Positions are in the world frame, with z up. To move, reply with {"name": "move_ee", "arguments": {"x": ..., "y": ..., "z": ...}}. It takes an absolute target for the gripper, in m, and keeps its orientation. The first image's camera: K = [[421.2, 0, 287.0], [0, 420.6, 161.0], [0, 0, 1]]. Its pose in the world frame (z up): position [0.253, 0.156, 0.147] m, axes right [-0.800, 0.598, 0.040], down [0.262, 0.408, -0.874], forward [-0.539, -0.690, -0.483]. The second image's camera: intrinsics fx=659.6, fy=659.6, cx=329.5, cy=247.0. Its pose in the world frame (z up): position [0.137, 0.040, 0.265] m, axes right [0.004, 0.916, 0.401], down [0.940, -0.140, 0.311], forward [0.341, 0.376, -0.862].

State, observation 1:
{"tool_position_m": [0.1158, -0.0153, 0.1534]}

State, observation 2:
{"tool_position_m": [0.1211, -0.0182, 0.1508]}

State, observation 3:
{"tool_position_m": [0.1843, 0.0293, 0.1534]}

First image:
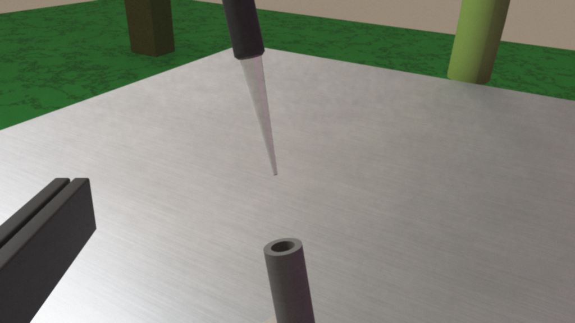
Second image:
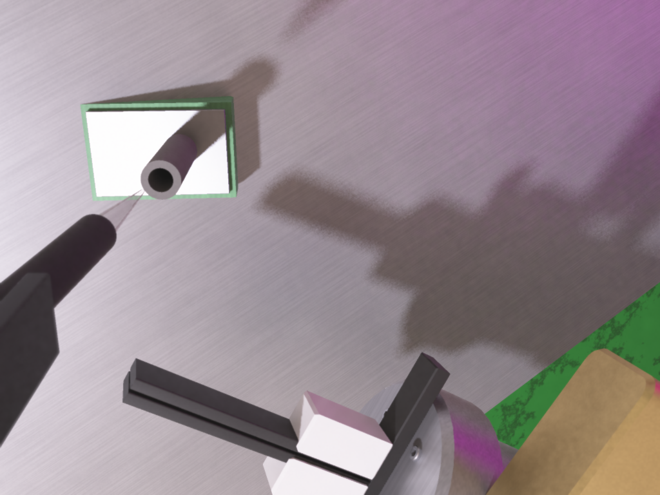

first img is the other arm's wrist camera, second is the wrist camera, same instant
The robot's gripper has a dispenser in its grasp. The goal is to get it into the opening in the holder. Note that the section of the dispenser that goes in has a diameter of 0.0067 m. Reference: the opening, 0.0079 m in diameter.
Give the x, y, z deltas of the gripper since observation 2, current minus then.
[0.0632, 0.0475, 0.0026]
